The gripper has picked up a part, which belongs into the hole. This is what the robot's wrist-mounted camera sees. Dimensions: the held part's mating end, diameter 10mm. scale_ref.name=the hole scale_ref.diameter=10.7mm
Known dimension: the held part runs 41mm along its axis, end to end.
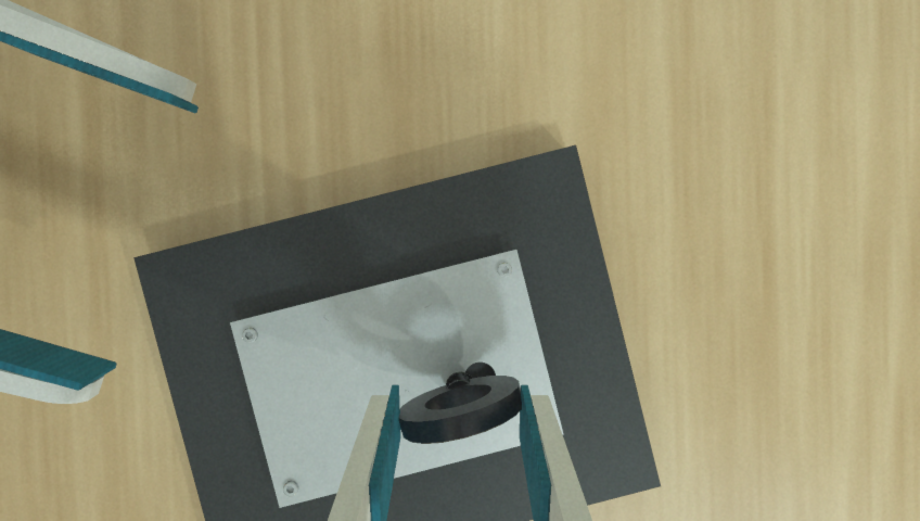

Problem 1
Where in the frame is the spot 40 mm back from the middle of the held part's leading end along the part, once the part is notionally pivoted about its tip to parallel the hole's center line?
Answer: [462, 427]
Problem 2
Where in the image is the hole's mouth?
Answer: [480, 378]
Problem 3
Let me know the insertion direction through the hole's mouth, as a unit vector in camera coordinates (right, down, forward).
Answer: [-0.01, -0.02, 1.00]
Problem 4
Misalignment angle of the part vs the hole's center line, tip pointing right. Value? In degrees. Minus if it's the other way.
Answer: 1
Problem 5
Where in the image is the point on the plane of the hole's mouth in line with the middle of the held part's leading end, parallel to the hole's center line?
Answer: [460, 384]
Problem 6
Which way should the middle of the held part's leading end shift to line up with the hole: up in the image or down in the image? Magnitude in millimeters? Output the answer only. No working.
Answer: up, 2.0 mm
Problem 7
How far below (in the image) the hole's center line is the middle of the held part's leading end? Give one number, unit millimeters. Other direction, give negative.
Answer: 2.0
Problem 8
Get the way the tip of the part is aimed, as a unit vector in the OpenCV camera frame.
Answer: [0.00, -0.01, 1.00]
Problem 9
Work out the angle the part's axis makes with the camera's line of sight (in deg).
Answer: 14°
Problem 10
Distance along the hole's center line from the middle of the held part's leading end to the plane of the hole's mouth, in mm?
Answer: Unclear when looking along the axis: probably 0 to 16 mm. A side view would help.
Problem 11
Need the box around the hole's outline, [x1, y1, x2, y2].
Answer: [464, 362, 496, 394]
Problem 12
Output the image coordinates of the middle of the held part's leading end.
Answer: [460, 386]
